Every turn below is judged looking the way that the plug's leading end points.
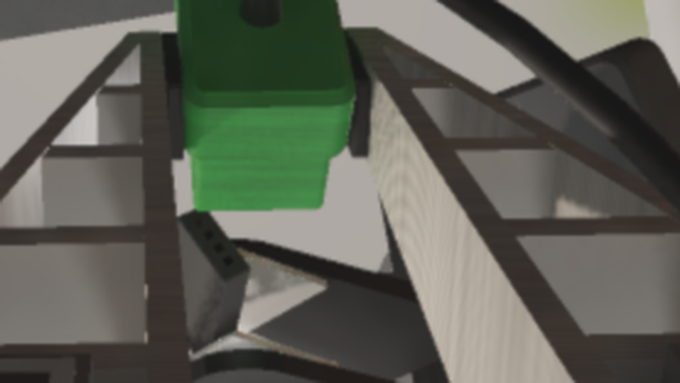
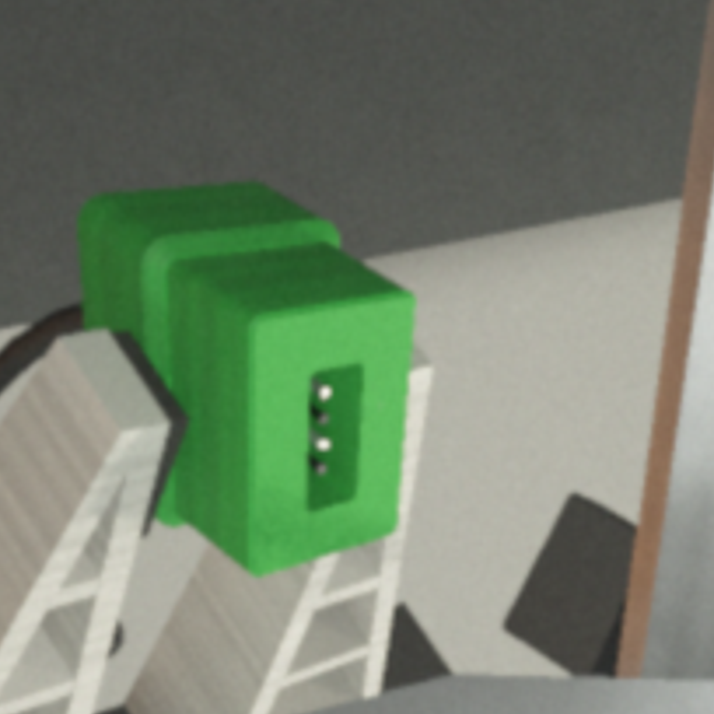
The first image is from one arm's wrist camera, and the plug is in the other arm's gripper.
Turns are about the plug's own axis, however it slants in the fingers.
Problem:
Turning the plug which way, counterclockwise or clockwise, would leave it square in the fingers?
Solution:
Counterclockwise

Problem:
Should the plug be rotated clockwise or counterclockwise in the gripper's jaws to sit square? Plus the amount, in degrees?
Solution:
30° counterclockwise
